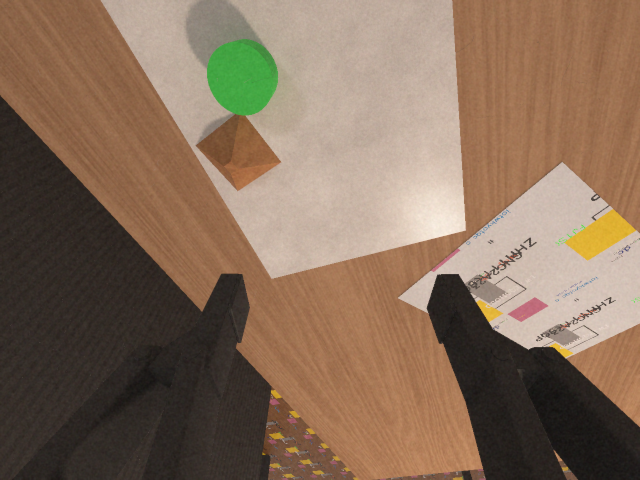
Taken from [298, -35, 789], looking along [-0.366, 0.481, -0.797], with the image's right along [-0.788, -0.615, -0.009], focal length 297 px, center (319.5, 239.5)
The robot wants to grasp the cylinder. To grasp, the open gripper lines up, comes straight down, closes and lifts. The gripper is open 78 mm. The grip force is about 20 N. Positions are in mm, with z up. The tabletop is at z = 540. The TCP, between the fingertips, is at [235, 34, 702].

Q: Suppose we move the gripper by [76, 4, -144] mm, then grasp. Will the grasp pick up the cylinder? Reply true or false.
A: true

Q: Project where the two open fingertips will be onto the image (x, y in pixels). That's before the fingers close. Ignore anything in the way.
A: [192, 101] and [300, 101]

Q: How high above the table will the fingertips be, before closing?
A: 18 mm

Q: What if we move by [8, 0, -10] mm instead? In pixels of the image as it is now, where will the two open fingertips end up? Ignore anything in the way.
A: [235, 266] and [412, 266]

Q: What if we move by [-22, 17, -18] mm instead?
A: [273, 301] and [422, 302]

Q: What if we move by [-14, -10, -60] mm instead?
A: [297, 216] and [431, 216]

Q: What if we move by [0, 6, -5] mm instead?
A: [241, 290] and [416, 290]

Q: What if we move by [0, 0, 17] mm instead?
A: [237, 325] and [445, 326]

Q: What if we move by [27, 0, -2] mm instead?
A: [187, 258] and [384, 258]

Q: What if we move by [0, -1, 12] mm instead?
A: [242, 311] and [443, 312]

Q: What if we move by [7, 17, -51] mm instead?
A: [239, 236] and [374, 236]
